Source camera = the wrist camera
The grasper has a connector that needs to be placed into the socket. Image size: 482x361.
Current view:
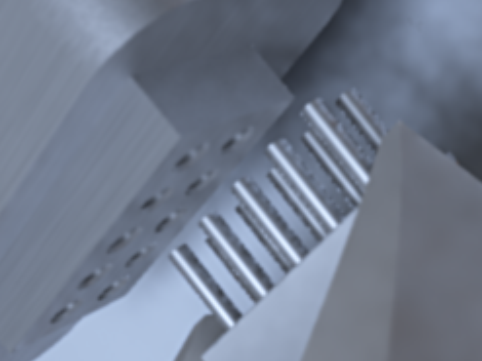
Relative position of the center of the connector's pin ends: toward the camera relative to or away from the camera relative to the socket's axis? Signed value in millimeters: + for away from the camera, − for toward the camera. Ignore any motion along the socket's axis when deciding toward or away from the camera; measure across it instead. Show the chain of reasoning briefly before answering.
Leading end at [258, 176], socket at [148, 229]
Gap along the axis ≈ 0.4 mm
Pushed straight in, it lands at [256, 173]
Its miss has a component of 21.2 px away from the camera
Scale that way ≈ 1.83 px/mm
Offset = 21.2 / 1.83 = 11.6 mm
Final answer: 11.6
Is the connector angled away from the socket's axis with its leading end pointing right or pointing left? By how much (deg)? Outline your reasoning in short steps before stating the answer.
Leading end at [258, 176]
10 mm back along its center line: [304, 234]
If it were straight, that would be at [305, 233]
The difference has a component of 1.6 px left
At about 7.49 px/mm, that's 1.6 / 7.49 = 0.2 mm
Its tail end leans asin(0.2 / 10) = 1° that way, so its leading end points right
Final answer: right, 1°
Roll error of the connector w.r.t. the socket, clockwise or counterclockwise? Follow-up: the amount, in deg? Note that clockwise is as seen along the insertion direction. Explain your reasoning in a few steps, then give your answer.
Across its leading end, its midline runs from [190, 248] to [335, 93]
Matched to the socket, that would run from [193, 247] to [332, 94]
So it's rolled about 2° clockwise
Final answer: clockwise, 2°
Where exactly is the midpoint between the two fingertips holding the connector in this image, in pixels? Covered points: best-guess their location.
[335, 257]
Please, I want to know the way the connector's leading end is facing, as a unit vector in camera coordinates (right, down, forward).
[-0.62, -0.78, 0.02]
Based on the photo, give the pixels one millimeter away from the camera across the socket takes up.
2.1
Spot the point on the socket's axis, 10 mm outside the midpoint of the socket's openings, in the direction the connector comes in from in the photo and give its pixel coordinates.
[201, 293]
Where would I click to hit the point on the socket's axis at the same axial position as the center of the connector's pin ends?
[150, 232]
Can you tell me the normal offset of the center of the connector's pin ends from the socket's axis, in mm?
18.9 mm
